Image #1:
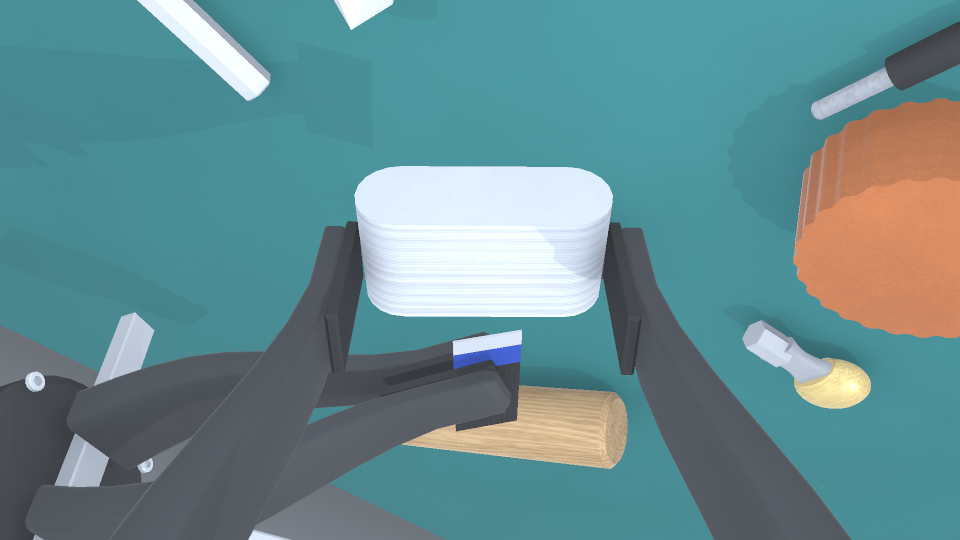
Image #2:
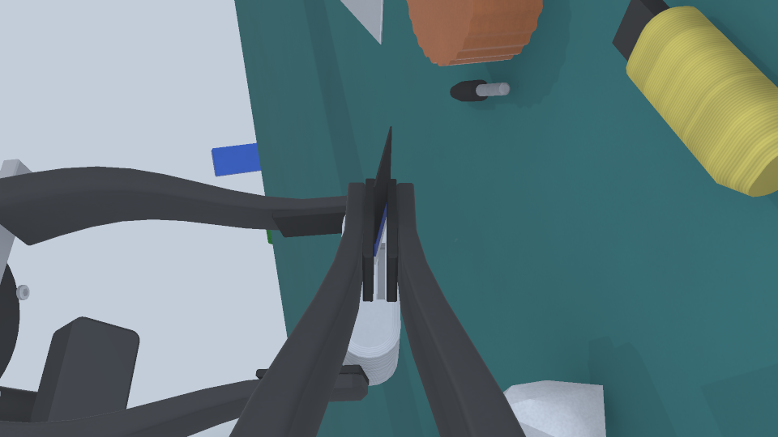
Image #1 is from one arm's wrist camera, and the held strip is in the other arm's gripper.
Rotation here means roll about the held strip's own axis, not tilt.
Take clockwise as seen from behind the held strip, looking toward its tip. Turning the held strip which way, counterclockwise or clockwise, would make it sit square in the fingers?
Counterclockwise
